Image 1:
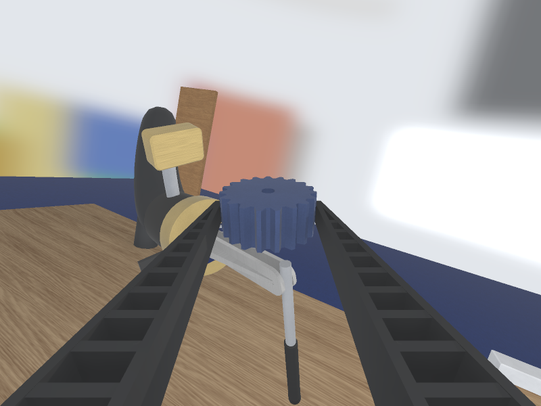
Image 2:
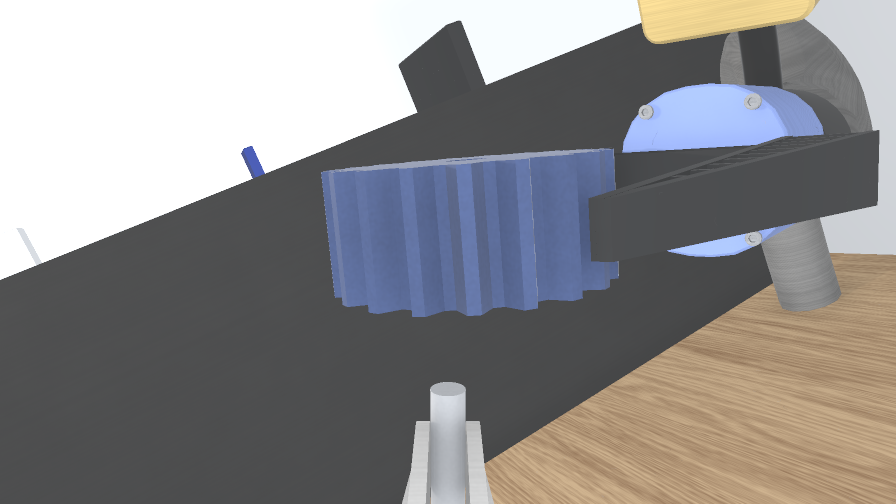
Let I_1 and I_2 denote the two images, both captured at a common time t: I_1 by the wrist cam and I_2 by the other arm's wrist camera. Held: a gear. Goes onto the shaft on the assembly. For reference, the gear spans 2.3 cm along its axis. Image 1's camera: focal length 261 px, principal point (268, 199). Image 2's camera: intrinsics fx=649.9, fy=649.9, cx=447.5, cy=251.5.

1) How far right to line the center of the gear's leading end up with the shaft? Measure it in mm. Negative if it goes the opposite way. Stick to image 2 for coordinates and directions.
-5.4
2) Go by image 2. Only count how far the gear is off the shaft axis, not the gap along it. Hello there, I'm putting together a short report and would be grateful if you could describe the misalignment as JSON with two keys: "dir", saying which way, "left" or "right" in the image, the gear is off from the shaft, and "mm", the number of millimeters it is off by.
{"dir": "right", "mm": 5.4}
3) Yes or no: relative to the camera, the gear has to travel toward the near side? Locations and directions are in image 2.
No
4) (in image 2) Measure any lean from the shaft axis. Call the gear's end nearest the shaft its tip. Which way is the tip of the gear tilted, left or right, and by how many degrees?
Right, 4.6 degrees
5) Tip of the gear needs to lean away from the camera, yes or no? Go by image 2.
Yes
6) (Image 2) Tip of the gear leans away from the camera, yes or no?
No
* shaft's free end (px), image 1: (285, 263)
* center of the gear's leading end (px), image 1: (268, 227)
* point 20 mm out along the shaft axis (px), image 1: (283, 236)
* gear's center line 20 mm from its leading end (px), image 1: (268, 195)
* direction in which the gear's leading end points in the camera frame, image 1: [0.00, 0.92, 0.38]
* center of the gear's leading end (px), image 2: (475, 279)
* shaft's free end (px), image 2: (447, 388)
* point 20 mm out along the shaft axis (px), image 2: (447, 297)
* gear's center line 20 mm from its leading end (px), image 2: (467, 175)
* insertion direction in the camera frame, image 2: [0.00, 0.98, 0.19]
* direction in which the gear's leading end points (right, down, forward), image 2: [0.08, 0.98, 0.16]
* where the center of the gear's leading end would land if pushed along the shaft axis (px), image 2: (474, 403)
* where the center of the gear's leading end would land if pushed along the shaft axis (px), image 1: (271, 262)
